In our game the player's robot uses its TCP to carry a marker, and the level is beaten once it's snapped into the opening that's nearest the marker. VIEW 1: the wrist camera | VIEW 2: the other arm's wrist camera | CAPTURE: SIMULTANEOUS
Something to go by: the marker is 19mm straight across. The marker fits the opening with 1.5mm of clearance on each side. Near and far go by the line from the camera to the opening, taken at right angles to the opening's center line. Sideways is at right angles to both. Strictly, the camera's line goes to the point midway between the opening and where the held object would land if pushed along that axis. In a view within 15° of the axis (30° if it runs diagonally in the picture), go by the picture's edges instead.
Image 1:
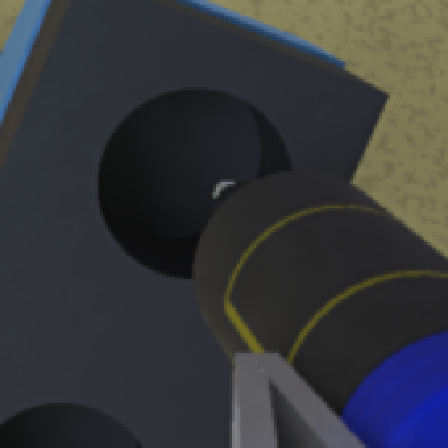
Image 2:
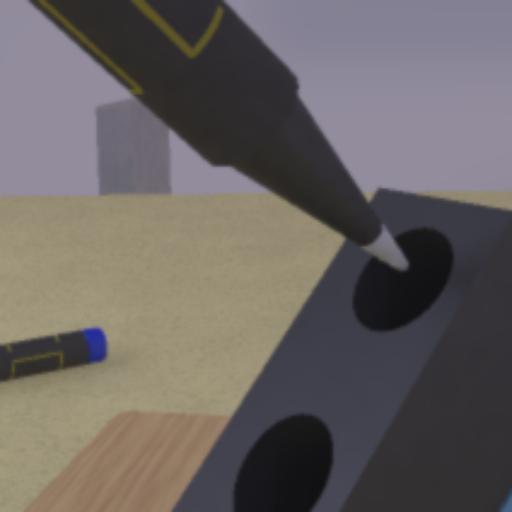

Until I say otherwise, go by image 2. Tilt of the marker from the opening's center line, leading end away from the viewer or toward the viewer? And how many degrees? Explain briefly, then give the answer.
Leading end at (403, 266)
50 mm back along its center line: (217, 85)
If it were straight, that would be at (210, 84)
The difference has a component of 5.2 px toward the viewer
At about 2.57 px/mm, that's 5.2 / 2.57 = 2.0 mm
Its rear end leans asin(2.0 / 50) = 2° that way, so its leading end points away from the viewer
Final answer: Away, 2 degrees

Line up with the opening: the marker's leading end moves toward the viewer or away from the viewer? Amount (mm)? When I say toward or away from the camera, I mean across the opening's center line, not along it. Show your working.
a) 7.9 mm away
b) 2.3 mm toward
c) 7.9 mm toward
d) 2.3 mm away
Leading end at (403, 266), opening at (401, 278)
Gap along the axis ≈ 3.3 mm
Pushed straight in, it lands at (414, 276)
Its miss has a component of 8.3 px toward the viewer
Scale that way ≈ 3.56 px/mm
Offset = 8.3 / 3.56 = 2.3 mm
Final answer: d

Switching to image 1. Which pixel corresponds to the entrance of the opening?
(194, 184)

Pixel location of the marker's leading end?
(224, 190)

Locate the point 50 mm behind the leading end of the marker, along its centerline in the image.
(314, 290)

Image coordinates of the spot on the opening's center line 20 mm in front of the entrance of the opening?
(215, 214)

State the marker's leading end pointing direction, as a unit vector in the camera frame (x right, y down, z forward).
[0.03, -0.16, 0.99]

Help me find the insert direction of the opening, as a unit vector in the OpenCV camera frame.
[0.07, -0.14, 0.99]

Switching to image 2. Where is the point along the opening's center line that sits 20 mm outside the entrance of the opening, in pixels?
(332, 214)

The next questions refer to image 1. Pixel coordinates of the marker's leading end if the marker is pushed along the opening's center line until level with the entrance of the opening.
(220, 185)
